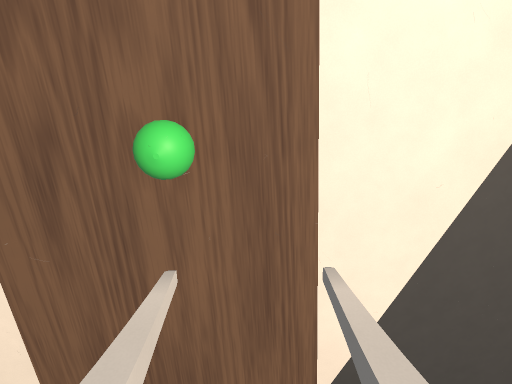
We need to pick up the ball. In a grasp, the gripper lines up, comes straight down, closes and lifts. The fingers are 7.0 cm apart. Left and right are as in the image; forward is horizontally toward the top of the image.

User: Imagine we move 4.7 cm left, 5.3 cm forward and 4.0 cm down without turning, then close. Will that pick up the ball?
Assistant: Yes.
